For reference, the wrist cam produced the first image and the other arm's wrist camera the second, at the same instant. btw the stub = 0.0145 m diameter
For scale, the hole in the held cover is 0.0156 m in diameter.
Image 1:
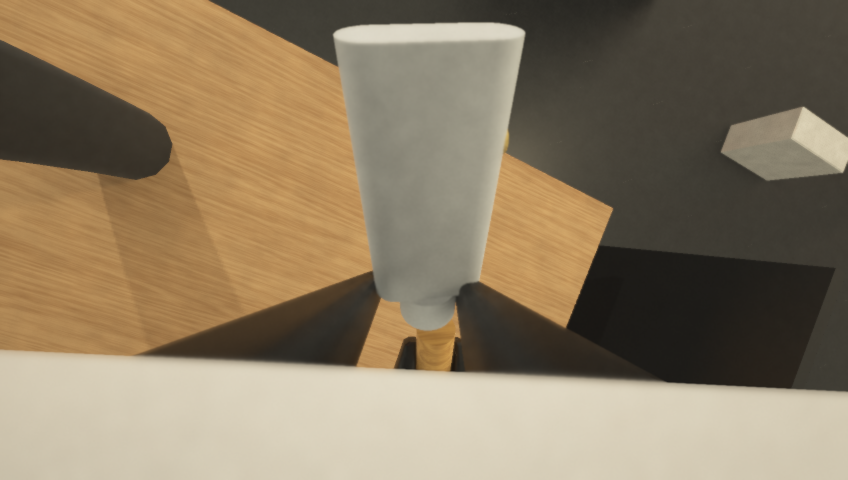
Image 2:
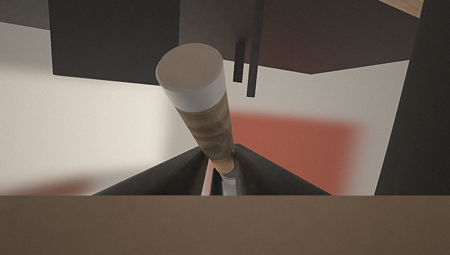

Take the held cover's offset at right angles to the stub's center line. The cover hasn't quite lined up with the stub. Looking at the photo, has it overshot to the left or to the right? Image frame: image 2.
It has overshot to the right.
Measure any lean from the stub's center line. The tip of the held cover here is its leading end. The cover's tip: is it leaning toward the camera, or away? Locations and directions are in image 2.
away
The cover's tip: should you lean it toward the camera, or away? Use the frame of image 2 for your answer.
toward
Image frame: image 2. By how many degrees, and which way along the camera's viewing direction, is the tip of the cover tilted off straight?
5° away from the camera
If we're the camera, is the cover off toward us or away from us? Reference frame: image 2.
toward us
